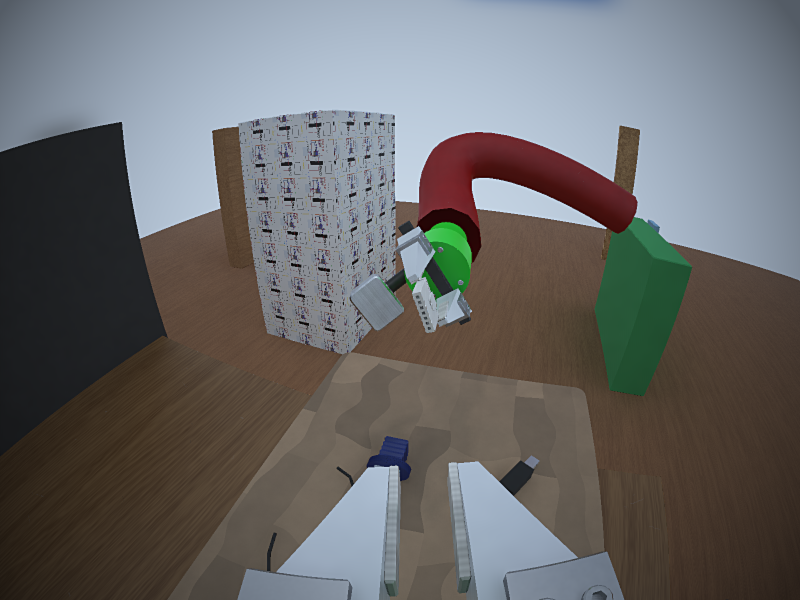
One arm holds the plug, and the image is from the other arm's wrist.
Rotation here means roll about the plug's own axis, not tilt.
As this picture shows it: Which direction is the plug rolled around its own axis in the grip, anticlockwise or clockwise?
Clockwise
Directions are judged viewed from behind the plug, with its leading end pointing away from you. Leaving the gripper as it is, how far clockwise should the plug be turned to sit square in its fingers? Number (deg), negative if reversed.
13
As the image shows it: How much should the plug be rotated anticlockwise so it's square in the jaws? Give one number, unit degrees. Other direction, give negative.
13
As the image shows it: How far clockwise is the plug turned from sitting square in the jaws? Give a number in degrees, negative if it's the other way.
13
